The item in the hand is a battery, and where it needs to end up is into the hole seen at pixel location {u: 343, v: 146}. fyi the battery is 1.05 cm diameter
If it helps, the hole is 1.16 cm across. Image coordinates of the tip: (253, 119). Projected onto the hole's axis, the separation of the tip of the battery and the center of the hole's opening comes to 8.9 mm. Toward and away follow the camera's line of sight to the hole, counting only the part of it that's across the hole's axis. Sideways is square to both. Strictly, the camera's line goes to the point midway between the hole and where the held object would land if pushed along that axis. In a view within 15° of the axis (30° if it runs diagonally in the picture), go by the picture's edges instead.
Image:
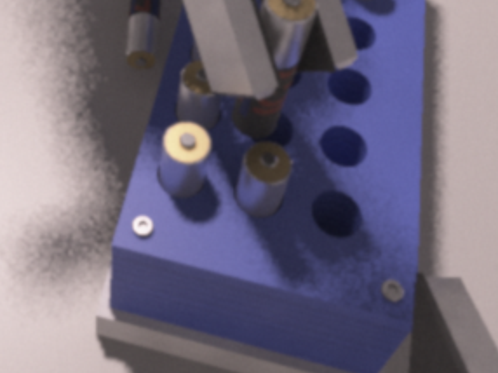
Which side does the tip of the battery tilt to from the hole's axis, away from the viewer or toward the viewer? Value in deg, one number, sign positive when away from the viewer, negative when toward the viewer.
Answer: +1
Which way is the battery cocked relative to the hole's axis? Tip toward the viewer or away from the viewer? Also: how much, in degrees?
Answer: Away, 1°
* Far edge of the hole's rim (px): (349, 127)
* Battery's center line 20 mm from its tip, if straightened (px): (266, 68)
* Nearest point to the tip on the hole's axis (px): (351, 126)
